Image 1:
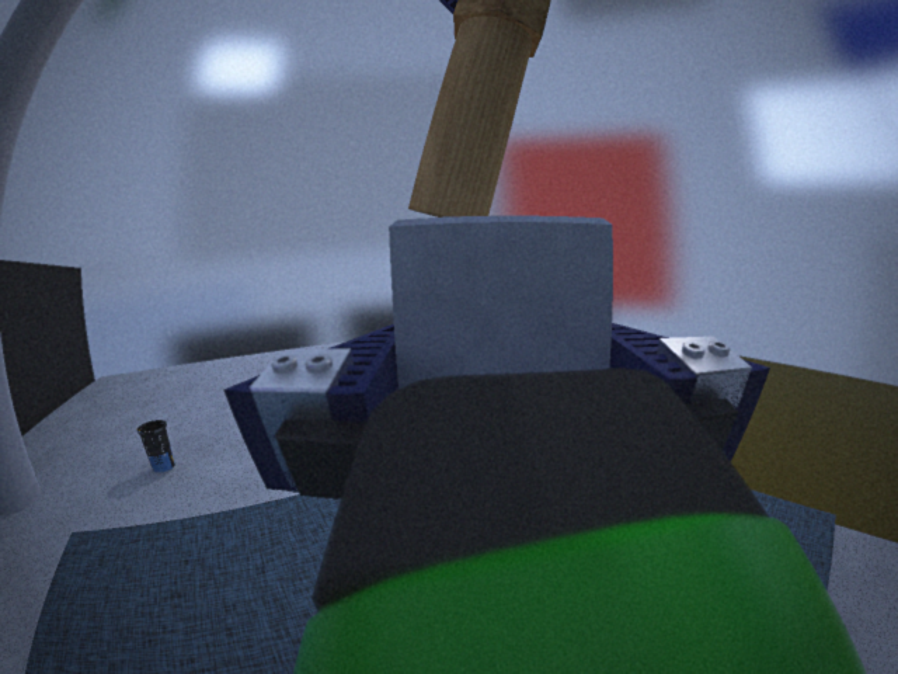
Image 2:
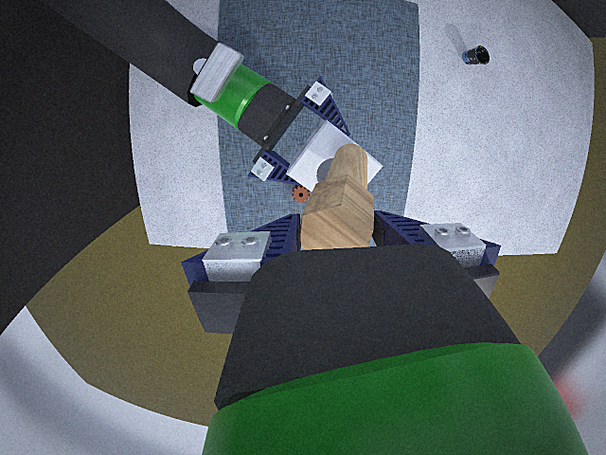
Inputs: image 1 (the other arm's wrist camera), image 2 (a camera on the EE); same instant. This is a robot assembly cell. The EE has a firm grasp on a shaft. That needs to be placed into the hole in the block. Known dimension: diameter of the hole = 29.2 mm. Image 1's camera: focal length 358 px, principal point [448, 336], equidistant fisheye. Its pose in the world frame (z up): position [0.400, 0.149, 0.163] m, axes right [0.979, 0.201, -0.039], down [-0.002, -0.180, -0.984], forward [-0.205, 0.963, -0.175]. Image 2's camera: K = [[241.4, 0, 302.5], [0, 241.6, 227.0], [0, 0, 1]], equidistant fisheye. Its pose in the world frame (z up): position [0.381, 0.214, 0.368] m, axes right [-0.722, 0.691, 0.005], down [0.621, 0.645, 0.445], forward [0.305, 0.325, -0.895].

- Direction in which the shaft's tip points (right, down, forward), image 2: [0.24, -0.58, 0.78]
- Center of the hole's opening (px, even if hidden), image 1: [506, 227]
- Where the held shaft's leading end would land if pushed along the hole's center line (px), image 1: [447, 229]
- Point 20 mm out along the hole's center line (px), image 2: [337, 182]
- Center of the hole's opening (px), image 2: [334, 175]
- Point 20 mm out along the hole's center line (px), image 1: [503, 168]
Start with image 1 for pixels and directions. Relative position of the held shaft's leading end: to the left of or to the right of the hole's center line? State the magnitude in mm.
Left, 19.3 mm
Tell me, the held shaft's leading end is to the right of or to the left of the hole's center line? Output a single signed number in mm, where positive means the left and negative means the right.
+19.3
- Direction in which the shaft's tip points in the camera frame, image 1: [-0.24, 0.93, 0.28]
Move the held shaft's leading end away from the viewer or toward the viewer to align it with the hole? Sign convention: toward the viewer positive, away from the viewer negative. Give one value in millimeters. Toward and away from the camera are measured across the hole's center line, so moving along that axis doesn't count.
+0.1
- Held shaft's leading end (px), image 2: [351, 159]
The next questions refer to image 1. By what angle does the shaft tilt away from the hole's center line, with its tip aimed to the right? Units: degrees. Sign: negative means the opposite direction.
-16
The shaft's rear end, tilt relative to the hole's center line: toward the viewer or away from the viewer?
Toward
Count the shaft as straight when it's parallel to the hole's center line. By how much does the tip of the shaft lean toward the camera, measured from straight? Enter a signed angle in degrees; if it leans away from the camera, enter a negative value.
-3°
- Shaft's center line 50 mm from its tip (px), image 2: [345, 186]
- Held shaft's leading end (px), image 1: [446, 217]
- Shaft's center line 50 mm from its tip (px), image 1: [482, 82]
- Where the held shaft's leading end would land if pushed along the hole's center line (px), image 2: [350, 158]
